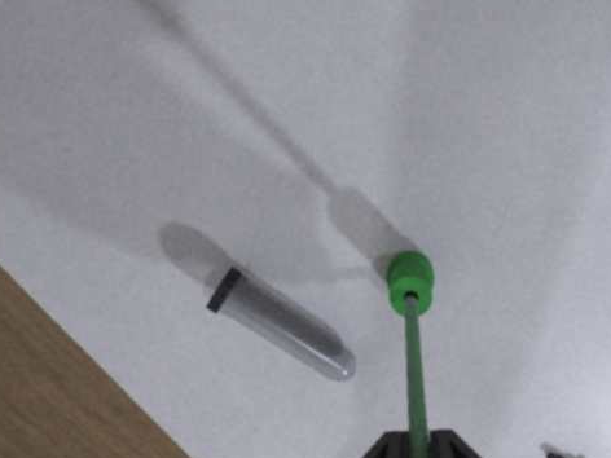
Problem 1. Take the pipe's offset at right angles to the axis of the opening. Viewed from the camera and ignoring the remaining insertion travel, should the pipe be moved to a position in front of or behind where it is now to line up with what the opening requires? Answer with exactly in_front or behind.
behind
